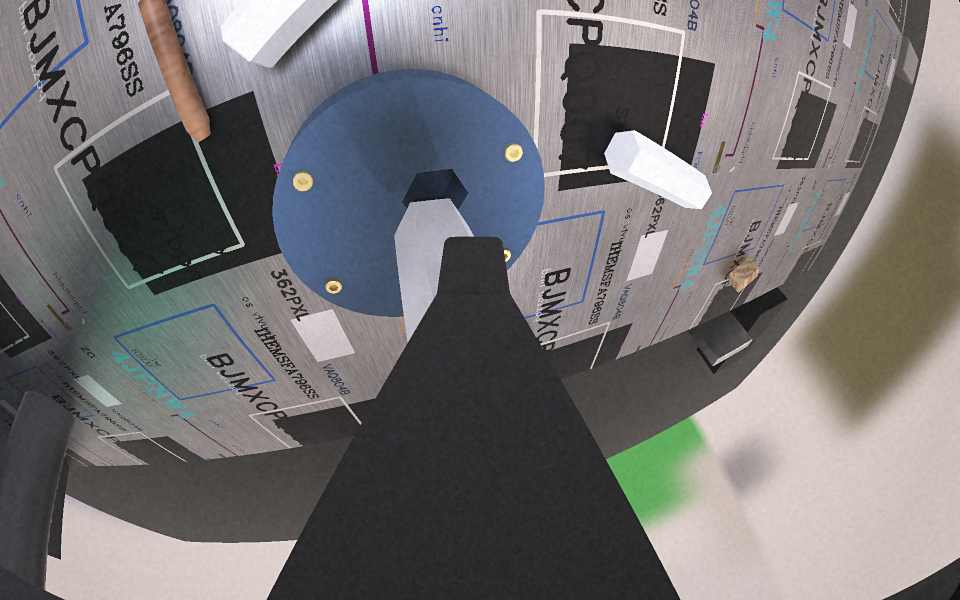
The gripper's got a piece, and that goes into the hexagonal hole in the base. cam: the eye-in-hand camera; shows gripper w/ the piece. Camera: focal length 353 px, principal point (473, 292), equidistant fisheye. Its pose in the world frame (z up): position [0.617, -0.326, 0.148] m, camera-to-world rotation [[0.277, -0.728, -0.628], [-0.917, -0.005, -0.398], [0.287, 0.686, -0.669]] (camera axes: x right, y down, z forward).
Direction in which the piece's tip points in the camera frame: [-0.24, -0.57, 0.78]
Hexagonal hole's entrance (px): (435, 197)
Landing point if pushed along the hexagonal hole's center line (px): (421, 200)
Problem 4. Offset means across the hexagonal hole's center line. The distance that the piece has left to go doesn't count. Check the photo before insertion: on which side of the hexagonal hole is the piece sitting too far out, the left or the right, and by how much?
The left, 4.5 mm
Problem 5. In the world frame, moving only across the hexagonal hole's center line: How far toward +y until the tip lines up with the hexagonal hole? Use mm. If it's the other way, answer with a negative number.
-4.2
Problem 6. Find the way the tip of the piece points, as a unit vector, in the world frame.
[-0.14, -0.09, -0.99]
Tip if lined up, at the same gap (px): (447, 225)
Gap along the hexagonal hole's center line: 16.4 mm
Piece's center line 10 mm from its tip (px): (437, 246)
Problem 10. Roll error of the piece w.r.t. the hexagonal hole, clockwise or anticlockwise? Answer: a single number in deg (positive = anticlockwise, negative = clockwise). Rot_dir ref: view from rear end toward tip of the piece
-0.8
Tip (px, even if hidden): (431, 229)
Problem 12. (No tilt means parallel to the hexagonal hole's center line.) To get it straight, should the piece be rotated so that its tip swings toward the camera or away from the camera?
Toward the camera
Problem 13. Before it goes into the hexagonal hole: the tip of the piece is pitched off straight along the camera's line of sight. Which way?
Away from the lens
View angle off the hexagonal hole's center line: 31.4°
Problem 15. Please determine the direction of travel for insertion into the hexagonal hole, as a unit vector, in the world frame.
[0.00, 0.00, -1.00]
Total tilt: 9.6°
